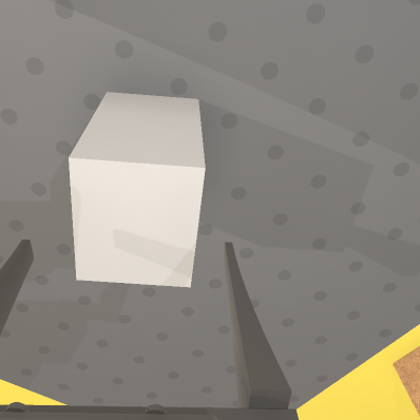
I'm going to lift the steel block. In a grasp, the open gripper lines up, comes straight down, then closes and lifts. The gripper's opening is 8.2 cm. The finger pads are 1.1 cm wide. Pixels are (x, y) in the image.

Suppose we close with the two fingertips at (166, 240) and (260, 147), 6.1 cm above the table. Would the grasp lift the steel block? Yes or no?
No
